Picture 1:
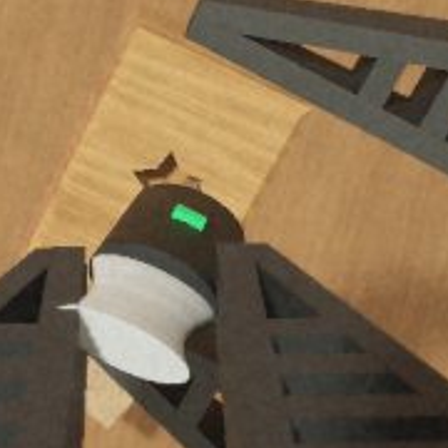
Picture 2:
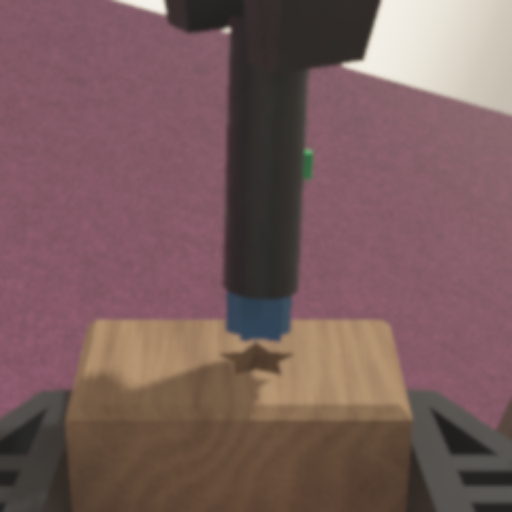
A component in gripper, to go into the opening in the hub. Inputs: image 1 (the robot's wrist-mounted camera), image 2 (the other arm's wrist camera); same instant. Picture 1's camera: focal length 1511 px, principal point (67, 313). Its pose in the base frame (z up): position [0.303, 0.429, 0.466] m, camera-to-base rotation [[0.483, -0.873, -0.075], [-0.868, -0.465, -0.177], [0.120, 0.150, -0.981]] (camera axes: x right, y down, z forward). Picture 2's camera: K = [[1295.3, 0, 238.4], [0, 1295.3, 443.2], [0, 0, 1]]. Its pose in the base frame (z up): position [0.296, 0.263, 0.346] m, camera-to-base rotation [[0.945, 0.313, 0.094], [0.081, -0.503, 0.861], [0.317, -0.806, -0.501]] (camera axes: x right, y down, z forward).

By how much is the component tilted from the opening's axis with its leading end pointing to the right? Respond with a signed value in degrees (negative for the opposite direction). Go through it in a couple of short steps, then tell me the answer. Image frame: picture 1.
Leading end at (195, 211)
50 mm back along its center line: (121, 344)
If it were straight, that would be at (215, 408)
The difference has a component of 89.0 px to the left
At about 11.03 px/mm, that's 89.0 / 11.03 = 8.1 mm
Its tail end leans asin(8.1 / 50) = 9° that way, so its leading end points to the right
Answer: 9
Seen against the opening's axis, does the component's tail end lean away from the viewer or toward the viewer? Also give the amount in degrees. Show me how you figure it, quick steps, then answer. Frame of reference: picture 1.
Leading end at (195, 211)
50 mm back along its center line: (121, 344)
If it were straight, that would be at (215, 408)
The difference has a component of 65.6 px toward the viewer
At about 9.8 px/mm, that's 65.6 / 9.8 = 6.7 mm
Its tail end leans asin(6.7 / 50) = 8° that way, so its leading end points away from the viewer
Answer: toward, 8°
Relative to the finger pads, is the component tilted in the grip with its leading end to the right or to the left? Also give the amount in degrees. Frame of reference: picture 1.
right, 10°
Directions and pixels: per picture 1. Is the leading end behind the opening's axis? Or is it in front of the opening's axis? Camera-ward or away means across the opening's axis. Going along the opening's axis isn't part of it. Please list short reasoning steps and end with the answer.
Picture 1: leading end at (195, 211), opening at (165, 186)
Picture 2: leading end at (258, 335), opening at (256, 359)
Let g be the gap along the axis, d the offset away from picture 1's camera, and s the offset to the right in picture 1
s ≈ 3.4 mm
In picture 1 it looks 3.3 mm out along the axis: 0.34 g + 0.94 d - 0.02 s = 3.3
In picture 2 it looks 2.6 mm out along the axis: 0.89 g - 0.24 d - 0.38 s = 2.6
Solving: g = 4.9 mm, d = 1.8 mm
Answer: behind
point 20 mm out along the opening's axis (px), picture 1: (169, 247)
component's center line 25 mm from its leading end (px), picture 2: (267, 95)
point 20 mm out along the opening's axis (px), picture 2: (257, 188)
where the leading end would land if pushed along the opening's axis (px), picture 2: (258, 375)
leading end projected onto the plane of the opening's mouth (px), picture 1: (194, 198)
